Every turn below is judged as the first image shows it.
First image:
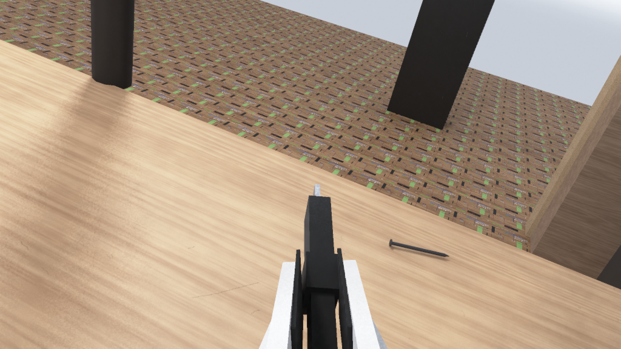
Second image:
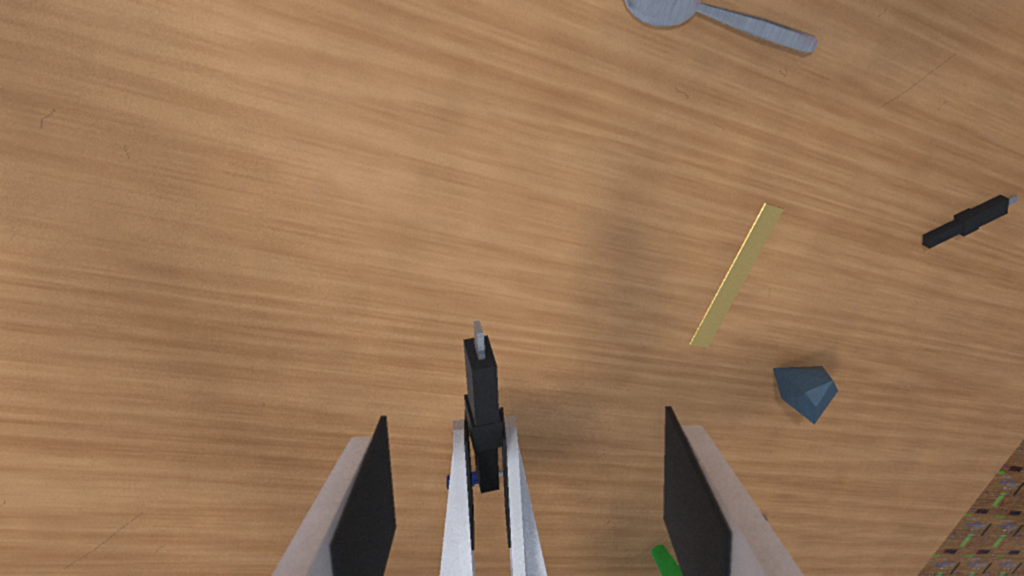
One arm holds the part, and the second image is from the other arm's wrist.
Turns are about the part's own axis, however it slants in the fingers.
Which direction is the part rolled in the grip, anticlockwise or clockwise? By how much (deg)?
clockwise, 9.7°
